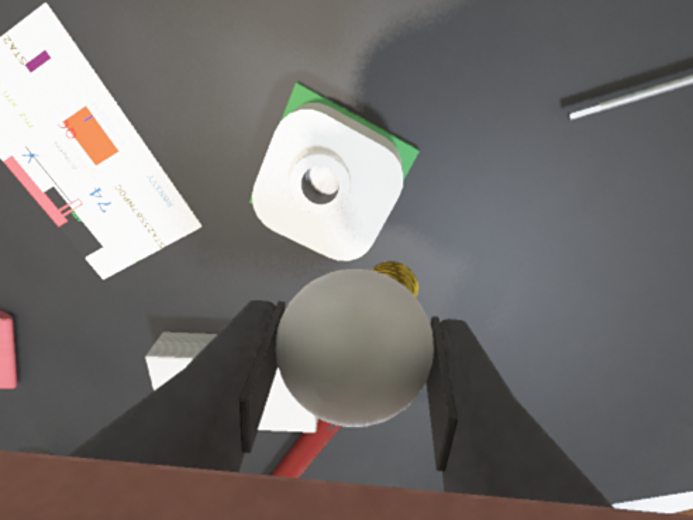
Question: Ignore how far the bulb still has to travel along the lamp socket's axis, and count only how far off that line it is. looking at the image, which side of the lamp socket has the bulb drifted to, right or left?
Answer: right
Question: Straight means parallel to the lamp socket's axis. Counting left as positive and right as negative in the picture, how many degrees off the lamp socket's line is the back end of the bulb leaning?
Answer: 14.6°
